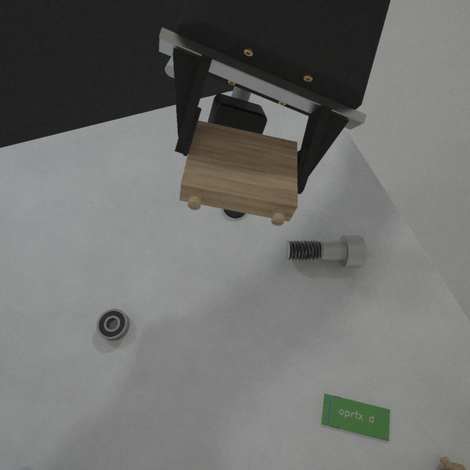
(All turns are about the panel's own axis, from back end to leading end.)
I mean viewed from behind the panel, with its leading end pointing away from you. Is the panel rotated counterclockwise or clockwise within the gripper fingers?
clockwise
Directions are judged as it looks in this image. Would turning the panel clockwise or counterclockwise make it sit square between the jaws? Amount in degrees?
clockwise, 10°
